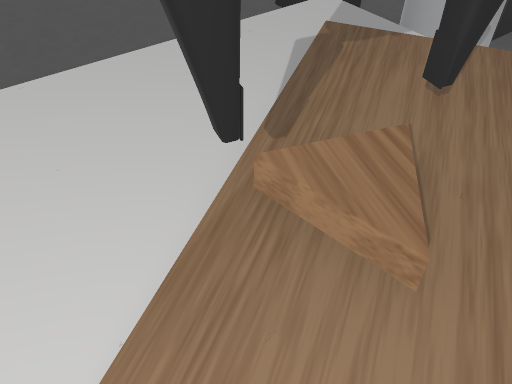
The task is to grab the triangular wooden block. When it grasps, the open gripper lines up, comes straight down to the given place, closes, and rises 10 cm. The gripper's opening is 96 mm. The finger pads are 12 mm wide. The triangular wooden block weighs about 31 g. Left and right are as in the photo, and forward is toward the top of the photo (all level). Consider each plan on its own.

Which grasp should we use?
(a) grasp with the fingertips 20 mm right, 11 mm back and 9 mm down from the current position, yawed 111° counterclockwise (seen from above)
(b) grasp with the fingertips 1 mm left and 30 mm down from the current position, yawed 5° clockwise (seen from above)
(b)

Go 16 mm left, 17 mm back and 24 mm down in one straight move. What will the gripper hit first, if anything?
The triangular wooden block

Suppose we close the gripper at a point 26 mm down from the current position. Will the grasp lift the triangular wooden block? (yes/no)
yes
